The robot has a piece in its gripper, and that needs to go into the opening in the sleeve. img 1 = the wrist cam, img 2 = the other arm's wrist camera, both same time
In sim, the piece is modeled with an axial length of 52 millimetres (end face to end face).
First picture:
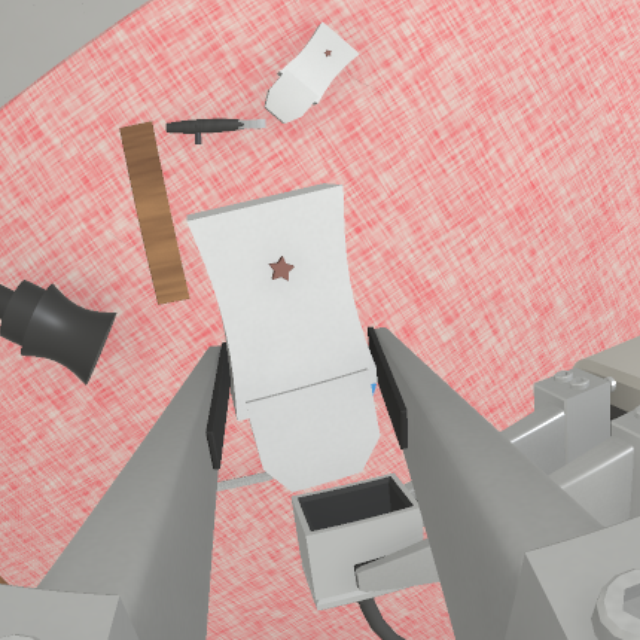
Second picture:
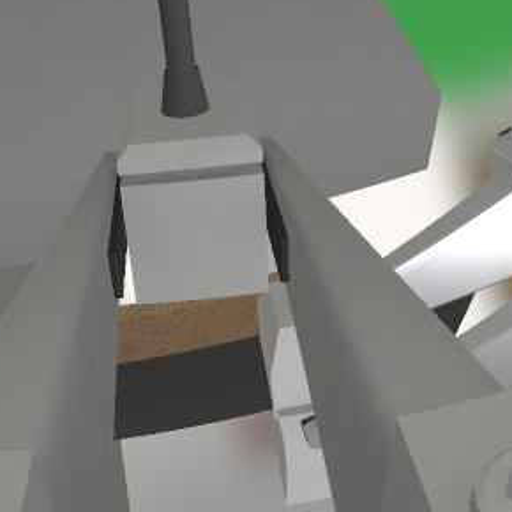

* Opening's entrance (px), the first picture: [353, 502]
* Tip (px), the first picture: [322, 471]
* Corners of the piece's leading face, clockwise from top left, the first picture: [284, 470], [349, 451], [361, 472], [292, 492]
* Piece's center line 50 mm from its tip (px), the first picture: [263, 210]
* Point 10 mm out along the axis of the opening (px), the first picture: [349, 465]
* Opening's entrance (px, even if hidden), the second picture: [198, 250]
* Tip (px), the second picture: [296, 300]
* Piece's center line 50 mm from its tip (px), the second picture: [306, 453]
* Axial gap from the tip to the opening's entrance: 19.1 mm
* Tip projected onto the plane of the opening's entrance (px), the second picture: [295, 211]
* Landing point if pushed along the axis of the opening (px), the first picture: [332, 551]
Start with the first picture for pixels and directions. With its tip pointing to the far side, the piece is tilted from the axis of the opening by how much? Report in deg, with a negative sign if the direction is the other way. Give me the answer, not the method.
4.4
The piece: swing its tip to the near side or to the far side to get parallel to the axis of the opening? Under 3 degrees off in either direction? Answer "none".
Near side
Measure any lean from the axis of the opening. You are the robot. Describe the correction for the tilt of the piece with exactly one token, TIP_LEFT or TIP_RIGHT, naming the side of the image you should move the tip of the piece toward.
TIP_LEFT
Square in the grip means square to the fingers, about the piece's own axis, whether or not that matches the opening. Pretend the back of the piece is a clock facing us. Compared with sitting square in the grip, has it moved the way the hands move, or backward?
It has moved backward, 9.5°.
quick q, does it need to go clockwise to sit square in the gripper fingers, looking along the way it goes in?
yes
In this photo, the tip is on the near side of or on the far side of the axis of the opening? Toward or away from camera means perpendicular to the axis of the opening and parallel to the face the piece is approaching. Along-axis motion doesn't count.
Near side
